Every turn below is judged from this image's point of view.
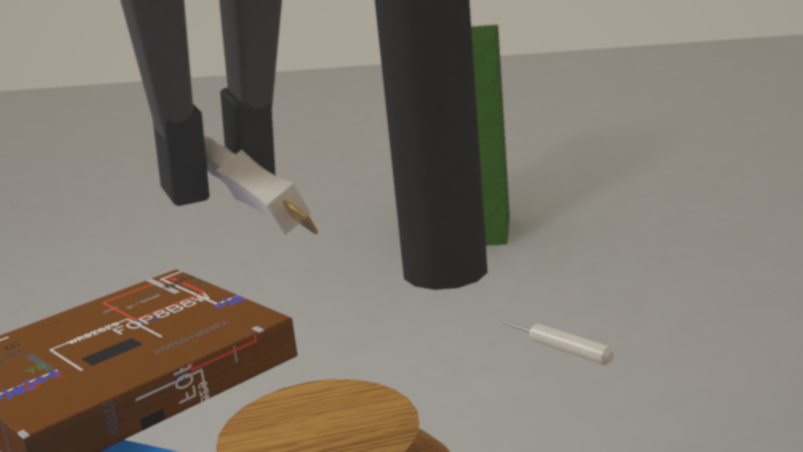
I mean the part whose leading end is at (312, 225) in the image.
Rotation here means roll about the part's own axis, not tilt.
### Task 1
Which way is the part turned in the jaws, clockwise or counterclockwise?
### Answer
Counterclockwise

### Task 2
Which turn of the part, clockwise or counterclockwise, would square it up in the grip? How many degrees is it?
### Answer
Clockwise, 26 degrees
